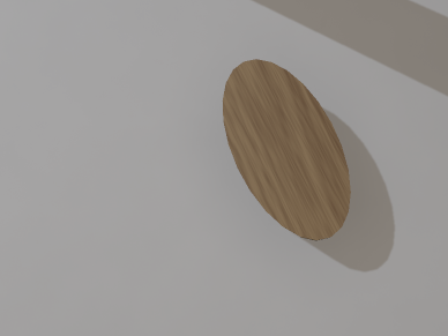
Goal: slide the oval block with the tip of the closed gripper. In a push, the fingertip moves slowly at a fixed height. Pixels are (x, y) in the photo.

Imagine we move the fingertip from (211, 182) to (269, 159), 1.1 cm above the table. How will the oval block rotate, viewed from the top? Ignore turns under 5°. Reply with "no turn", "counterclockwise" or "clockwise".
no turn

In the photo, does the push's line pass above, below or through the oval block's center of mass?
Through it

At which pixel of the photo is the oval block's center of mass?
(286, 151)

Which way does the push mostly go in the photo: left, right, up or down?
right
